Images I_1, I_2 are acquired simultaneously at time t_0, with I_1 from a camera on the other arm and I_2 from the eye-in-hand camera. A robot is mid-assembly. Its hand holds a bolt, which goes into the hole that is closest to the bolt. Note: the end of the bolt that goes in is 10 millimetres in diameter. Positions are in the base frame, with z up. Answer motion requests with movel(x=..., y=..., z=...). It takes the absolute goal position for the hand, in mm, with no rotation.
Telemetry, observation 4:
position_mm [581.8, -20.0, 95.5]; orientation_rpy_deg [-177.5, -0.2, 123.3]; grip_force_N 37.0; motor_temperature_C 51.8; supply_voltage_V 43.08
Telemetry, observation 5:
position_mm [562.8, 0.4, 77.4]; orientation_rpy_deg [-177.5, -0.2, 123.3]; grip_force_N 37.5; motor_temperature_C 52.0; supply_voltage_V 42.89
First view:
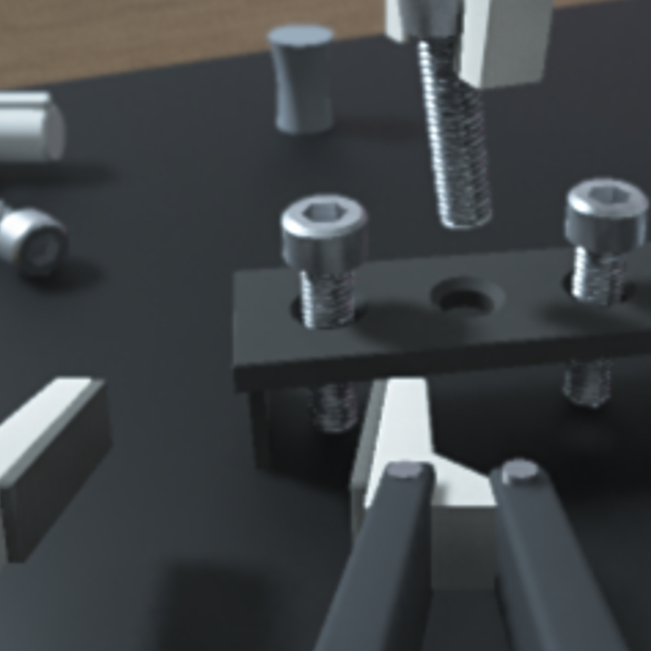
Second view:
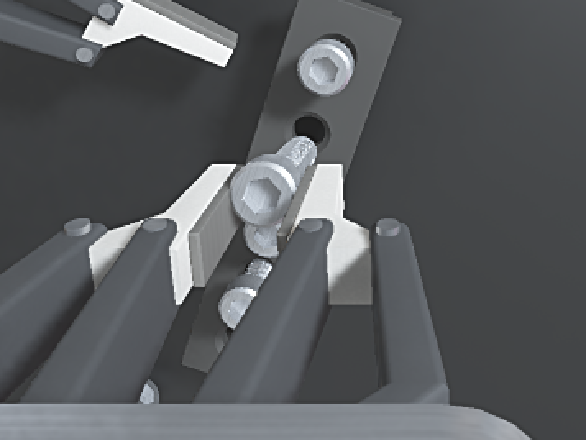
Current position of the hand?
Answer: [562.8, 0.4, 77.4]
